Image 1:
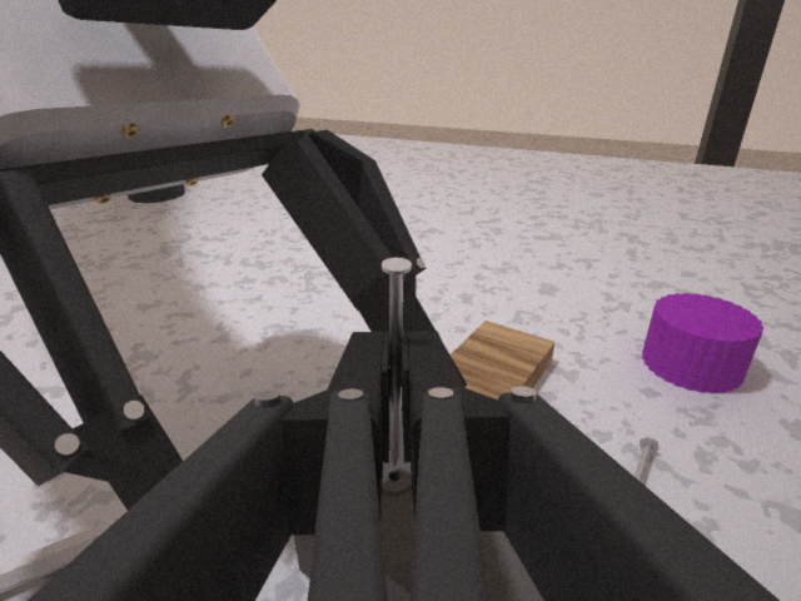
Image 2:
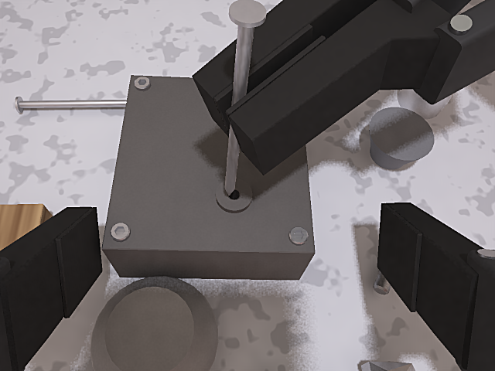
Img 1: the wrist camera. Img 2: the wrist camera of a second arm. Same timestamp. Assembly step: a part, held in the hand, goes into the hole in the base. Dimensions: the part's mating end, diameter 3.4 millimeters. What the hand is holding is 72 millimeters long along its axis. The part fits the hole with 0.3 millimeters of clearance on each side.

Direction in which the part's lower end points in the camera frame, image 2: [-0.08, 0.52, 0.85]
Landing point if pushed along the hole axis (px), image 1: (394, 470)
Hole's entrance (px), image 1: (394, 475)
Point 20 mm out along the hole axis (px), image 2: (236, 163)
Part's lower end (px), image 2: (229, 195)
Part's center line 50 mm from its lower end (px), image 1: (395, 338)
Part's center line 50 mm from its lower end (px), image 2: (239, 91)
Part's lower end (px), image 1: (394, 466)
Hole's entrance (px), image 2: (234, 194)
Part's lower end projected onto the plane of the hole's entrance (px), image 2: (228, 197)
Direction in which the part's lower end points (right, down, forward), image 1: [-0.01, 0.85, 0.52]
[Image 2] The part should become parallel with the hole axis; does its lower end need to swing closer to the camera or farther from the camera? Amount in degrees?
Farther, 2°
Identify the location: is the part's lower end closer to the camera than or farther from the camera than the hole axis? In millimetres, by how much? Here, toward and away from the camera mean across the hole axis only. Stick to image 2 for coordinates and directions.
Closer, 1.5 mm
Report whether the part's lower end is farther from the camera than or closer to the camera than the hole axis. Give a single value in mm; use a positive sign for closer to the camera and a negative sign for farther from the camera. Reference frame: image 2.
1.5
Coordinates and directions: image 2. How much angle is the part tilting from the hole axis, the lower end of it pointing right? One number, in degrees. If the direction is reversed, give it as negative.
-1
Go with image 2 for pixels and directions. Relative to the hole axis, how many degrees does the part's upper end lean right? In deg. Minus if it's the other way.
1
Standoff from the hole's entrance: 1.8 mm
